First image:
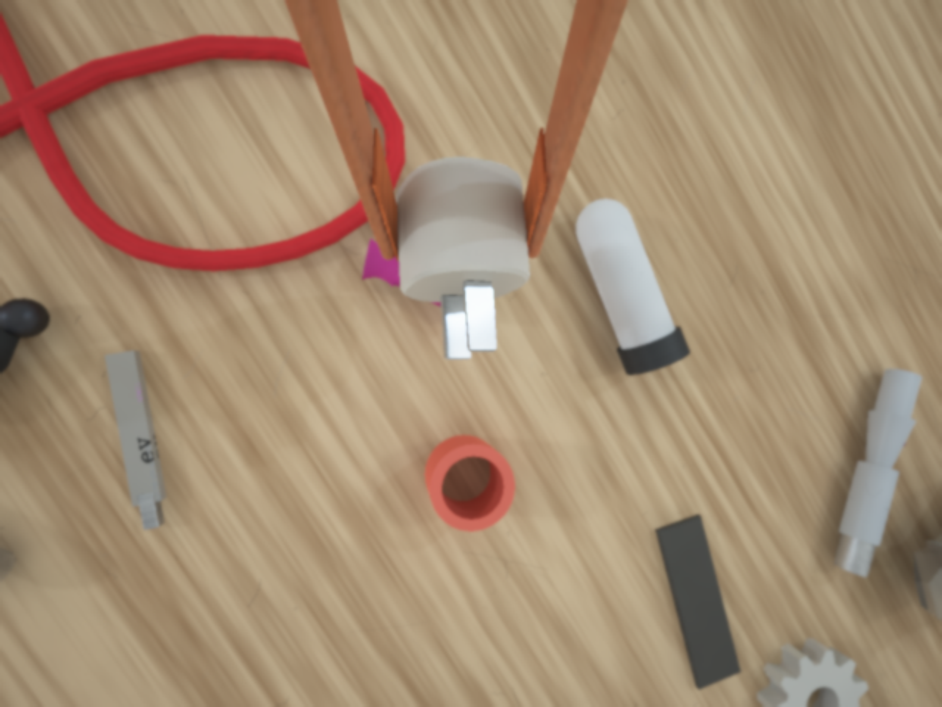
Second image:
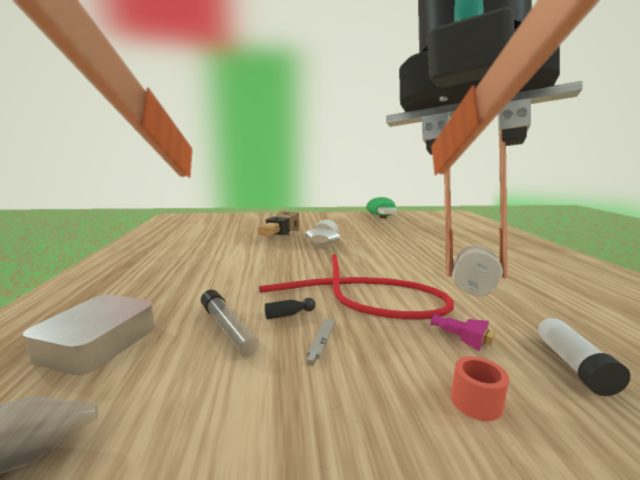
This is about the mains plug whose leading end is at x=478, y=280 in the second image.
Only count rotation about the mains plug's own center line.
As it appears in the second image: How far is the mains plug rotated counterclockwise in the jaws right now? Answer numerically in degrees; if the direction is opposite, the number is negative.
-25.1
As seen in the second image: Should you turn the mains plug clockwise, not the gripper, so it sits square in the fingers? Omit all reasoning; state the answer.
No
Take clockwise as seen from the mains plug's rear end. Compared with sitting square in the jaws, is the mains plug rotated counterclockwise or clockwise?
Counterclockwise
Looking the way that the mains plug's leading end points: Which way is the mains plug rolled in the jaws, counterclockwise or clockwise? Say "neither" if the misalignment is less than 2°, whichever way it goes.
Counterclockwise
